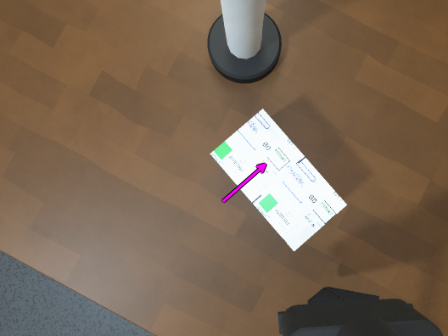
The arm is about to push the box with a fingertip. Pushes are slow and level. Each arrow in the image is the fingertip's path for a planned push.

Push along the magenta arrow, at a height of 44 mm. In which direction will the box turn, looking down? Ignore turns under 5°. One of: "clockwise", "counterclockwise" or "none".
clockwise
